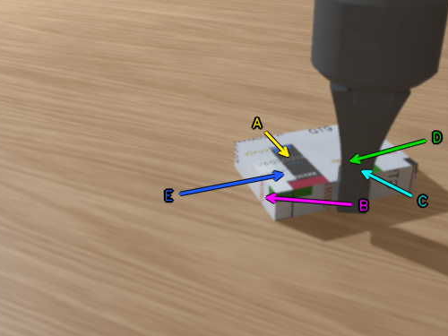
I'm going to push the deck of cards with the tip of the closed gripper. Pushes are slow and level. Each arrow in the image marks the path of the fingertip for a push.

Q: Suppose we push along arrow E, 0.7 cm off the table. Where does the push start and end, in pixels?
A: From (180, 193) to (281, 174)

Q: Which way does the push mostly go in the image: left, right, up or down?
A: right

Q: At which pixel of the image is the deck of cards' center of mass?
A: (322, 165)

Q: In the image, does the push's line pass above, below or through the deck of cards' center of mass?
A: Through it

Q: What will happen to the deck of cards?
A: It slides along with almost no turn.
